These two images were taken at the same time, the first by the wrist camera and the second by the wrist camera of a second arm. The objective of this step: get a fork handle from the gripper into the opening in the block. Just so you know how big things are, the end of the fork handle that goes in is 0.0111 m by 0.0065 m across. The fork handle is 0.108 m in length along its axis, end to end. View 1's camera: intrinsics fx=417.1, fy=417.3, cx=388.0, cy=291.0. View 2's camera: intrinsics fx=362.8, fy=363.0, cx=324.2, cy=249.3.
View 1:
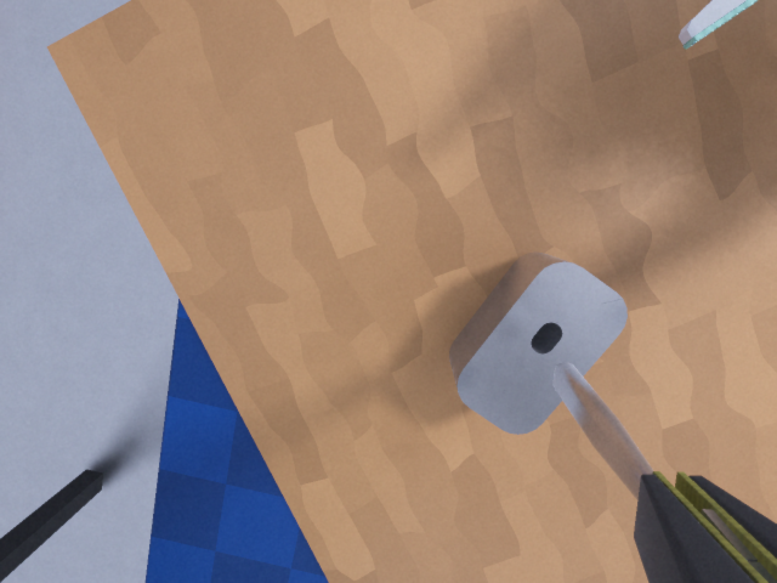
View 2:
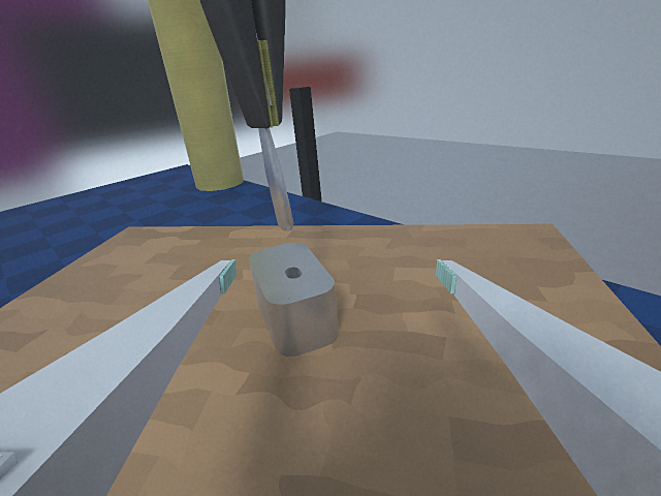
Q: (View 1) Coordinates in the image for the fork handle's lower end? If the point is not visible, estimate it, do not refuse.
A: [560, 371]

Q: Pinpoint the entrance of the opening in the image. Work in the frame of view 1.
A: [546, 338]

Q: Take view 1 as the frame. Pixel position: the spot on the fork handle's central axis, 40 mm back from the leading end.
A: [614, 444]

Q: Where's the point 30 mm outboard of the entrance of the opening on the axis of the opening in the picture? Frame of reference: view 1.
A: [575, 365]

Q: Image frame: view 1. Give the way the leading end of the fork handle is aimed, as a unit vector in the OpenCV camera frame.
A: [0.04, -0.29, 0.96]

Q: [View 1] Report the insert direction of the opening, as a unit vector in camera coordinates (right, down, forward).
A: [0.05, -0.20, 0.98]

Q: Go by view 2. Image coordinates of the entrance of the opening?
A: [293, 272]

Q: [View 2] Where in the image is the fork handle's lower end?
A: [287, 229]

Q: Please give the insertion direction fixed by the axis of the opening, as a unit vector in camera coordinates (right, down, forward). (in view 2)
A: [0.09, 0.88, 0.46]

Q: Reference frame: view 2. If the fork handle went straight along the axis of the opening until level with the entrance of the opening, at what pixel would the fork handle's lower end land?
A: [293, 268]

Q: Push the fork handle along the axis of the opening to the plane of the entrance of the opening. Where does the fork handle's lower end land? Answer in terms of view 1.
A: [536, 345]

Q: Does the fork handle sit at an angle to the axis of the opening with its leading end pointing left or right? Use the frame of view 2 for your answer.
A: Right

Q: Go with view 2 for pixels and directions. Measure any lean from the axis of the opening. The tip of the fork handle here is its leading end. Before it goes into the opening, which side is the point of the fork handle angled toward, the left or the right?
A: It's angled toward the right.

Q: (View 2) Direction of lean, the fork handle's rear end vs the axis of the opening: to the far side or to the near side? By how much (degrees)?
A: Far side, 3 degrees

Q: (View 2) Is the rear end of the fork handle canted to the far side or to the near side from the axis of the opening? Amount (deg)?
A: Far side, 3 degrees

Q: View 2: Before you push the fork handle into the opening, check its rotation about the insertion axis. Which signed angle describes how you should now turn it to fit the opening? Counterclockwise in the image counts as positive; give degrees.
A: -30°

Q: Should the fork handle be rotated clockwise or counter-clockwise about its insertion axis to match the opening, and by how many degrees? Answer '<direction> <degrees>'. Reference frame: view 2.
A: clockwise 30

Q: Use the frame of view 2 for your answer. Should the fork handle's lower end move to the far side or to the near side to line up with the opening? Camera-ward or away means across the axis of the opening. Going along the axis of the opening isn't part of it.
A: Near side

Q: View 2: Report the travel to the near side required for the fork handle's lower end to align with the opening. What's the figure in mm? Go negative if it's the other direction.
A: 5

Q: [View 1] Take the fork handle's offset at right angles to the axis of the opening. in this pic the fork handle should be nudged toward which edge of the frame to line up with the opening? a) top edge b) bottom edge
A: a

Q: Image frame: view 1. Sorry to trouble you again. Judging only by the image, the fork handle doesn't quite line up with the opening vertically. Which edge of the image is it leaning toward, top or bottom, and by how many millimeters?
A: Bottom, 3 mm
